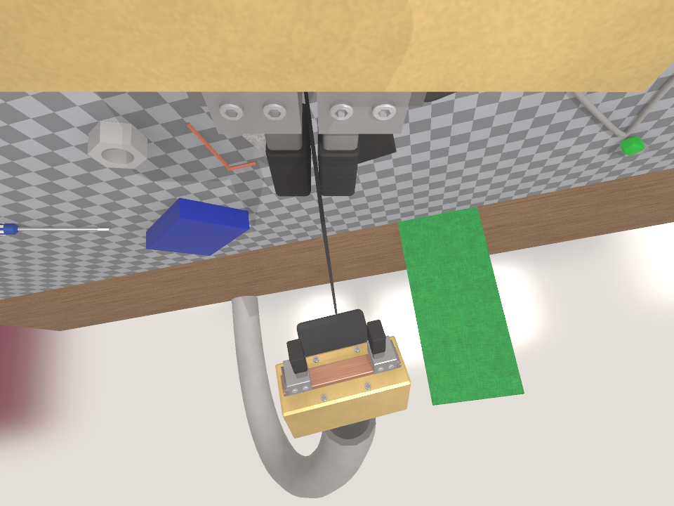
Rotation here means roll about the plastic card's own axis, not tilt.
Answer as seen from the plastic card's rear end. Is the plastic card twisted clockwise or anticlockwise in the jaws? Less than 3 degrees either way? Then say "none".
anticlockwise
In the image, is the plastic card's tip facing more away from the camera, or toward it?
away
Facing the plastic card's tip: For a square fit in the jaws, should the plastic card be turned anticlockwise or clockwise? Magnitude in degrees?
anticlockwise, 7 degrees
